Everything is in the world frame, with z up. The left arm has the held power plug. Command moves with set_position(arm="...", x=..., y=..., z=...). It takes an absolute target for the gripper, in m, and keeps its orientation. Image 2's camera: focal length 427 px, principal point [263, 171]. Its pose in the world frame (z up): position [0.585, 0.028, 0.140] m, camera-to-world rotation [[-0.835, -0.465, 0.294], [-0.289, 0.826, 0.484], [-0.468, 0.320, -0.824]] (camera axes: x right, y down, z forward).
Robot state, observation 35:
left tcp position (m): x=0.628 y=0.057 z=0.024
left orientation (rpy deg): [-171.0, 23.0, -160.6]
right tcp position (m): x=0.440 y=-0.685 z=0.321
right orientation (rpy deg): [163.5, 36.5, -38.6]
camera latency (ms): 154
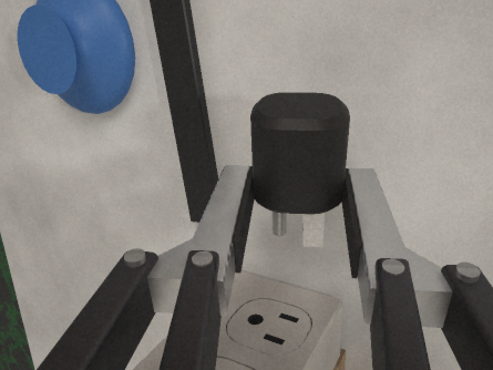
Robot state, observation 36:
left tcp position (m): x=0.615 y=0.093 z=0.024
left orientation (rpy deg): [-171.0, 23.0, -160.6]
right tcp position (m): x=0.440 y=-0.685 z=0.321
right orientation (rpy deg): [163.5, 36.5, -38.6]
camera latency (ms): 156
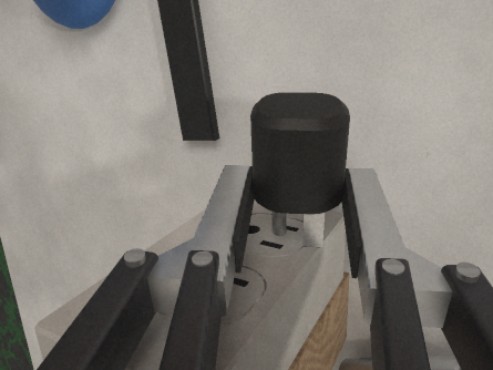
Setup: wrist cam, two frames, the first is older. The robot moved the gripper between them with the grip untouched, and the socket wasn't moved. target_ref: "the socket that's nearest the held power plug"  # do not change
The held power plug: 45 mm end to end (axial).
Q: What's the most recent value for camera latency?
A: 156 ms
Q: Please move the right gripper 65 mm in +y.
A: set_position(arm="right", x=0.440, y=-0.620, z=0.321)
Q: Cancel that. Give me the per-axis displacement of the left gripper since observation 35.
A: x=-0.013 y=0.036 z=0.000
